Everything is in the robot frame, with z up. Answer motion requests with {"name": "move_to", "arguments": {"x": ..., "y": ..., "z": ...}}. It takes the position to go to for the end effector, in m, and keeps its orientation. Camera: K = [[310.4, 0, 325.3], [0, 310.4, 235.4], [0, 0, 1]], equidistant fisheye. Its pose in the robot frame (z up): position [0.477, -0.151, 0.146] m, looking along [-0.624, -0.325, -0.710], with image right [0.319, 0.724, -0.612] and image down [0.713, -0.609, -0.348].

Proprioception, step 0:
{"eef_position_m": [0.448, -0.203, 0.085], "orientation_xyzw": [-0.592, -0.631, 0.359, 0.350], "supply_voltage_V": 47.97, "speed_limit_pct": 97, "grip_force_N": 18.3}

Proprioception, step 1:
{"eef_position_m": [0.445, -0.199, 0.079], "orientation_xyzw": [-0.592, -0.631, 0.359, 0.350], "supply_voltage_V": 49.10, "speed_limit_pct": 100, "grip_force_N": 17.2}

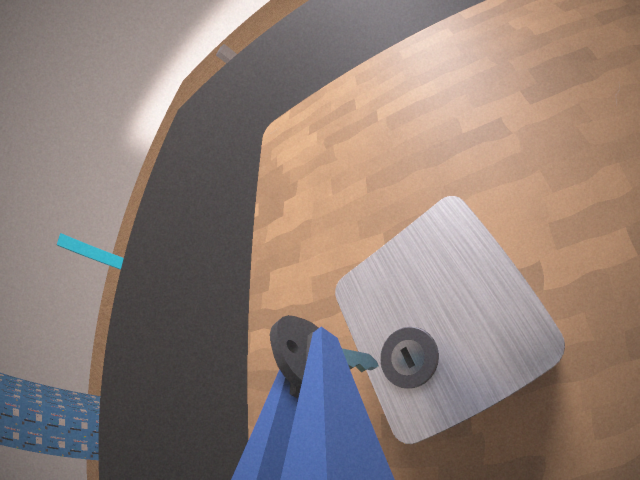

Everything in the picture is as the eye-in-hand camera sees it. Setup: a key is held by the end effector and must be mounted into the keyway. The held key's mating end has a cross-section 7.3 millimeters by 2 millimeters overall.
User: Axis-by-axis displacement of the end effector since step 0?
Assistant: [-0.003, 0.004, -0.006]

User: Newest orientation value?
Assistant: [-0.592, -0.631, 0.359, 0.350]

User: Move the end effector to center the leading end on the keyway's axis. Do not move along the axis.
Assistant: {"name": "move_to", "arguments": {"x": 0.446, "y": -0.191, "z": 0.079}}
